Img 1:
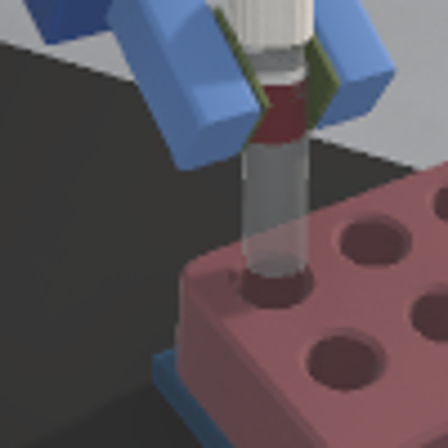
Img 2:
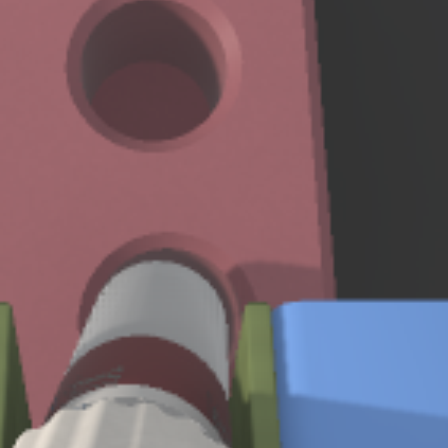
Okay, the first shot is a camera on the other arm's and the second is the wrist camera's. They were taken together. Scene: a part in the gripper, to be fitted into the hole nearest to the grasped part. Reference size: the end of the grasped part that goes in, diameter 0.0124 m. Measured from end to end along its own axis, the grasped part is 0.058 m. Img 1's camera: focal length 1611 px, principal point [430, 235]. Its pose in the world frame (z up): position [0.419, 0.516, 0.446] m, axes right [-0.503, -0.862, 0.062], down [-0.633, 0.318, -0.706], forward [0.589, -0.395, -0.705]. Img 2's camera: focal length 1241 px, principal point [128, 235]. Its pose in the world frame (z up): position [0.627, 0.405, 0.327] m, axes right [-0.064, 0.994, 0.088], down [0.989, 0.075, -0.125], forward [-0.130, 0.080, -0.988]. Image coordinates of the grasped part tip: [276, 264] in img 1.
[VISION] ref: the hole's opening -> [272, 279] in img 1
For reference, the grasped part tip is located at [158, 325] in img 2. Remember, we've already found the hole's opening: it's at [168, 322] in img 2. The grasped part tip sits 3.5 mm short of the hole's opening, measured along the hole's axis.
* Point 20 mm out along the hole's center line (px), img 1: [279, 205]
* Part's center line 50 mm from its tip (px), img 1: [271, 24]
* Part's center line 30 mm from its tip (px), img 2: [139, 429]
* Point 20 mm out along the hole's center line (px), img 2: [177, 309]
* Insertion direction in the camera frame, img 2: [0.00, 0.12, 0.99]
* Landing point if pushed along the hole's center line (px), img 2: [158, 326]
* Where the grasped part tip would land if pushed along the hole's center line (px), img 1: [275, 277]
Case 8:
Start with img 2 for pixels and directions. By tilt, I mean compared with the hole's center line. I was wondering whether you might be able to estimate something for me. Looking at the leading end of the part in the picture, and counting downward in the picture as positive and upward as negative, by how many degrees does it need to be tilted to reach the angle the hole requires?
+16°
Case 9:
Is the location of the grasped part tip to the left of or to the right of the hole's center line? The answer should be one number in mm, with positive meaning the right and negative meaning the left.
-1
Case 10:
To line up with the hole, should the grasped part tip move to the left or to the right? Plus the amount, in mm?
Right, 1 mm
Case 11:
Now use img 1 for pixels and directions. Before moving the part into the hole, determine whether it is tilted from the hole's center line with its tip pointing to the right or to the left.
Right
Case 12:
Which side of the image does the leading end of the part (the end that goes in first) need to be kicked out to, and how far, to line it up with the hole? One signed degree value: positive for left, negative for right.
6°
